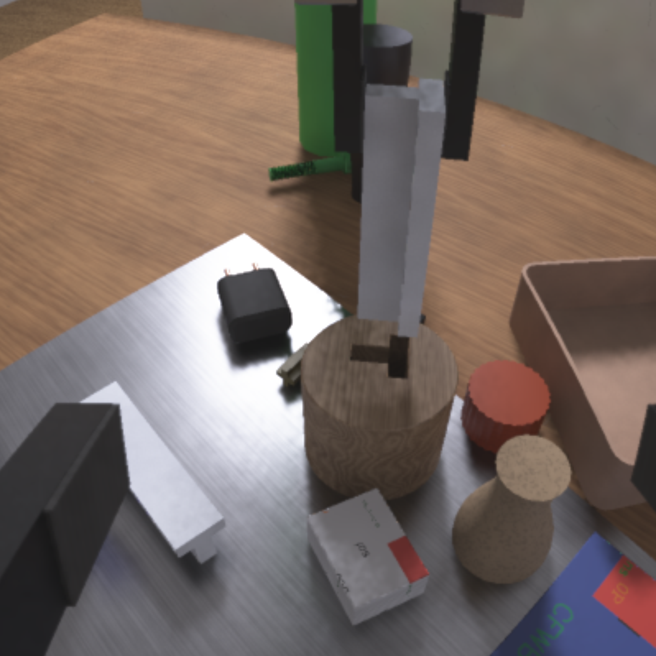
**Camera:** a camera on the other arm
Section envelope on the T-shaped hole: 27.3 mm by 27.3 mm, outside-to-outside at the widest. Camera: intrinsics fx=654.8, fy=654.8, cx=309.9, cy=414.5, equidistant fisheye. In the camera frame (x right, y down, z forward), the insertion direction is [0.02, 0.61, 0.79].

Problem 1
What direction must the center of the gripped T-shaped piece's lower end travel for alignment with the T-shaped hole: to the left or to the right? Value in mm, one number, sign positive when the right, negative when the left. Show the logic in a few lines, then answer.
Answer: Bottom at (388, 313), T-shaped hole at (379, 354)
Gap along the axis ≈ 26.9 mm
Pushed straight in, it lands at (384, 354)
Its miss has a component of 4.4 px to the right
Scale that way ≈ 2.12 px/mm
Offset = 4.4 / 2.12 = 2.1 mm
Answer: -2.1
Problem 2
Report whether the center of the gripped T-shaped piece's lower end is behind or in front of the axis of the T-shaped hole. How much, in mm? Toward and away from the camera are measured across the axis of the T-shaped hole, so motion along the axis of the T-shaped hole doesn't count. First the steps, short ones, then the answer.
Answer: Bottom at (388, 313), T-shaped hole at (379, 354)
Gap along the axis ≈ 26.9 mm
Pushed straight in, it lands at (384, 354)
Its miss has a component of 0.2 px toward the viewer
Scale that way ≈ 1.55 px/mm
Offset = 0.2 / 1.55 = 0.1 mm
Answer: in front, 0.1 mm
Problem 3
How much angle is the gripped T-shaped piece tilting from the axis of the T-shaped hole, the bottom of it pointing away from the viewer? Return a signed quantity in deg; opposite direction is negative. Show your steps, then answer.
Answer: Bottom at (388, 313)
50 mm back along its center line: (395, 222)
If it were straight, that would be at (395, 220)
The difference has a component of 1.5 px toward the viewer
At about 1.46 px/mm, that's 1.5 / 1.46 = 1.0 mm
Its top leans asin(1.0 / 50) = 1° that way, so its bottom points away from the viewer
Answer: 1
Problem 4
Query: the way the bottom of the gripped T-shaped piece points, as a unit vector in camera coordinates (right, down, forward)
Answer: [0.02, 0.60, 0.80]
